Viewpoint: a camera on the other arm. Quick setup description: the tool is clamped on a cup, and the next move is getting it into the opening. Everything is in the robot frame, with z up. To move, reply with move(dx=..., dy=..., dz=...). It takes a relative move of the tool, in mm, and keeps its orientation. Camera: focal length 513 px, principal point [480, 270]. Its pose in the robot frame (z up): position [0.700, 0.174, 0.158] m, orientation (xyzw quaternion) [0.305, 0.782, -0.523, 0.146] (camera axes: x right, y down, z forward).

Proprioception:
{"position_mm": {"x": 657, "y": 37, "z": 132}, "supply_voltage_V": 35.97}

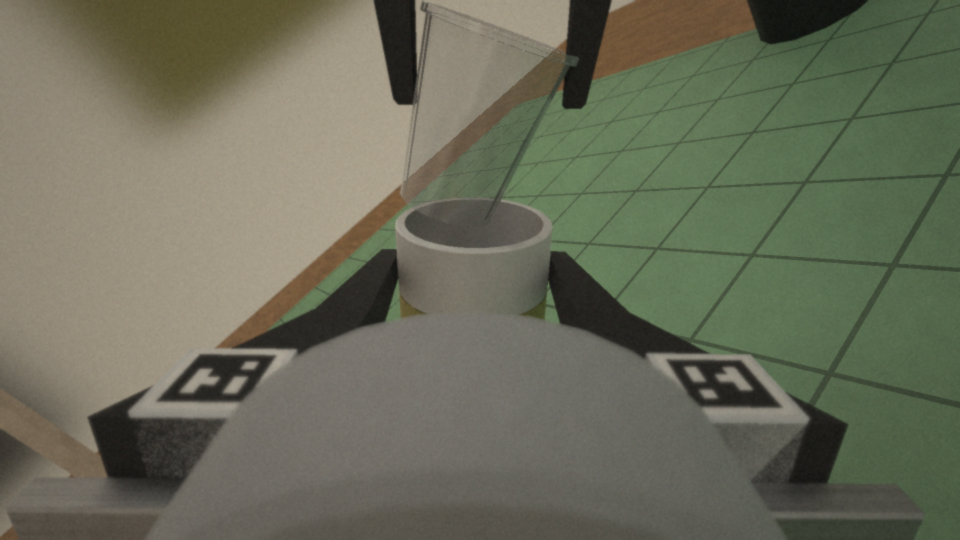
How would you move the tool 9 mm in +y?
move(dx=0, dy=9, dz=0)

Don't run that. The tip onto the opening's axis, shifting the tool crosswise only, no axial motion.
move(dx=-6, dy=4, dz=-5)
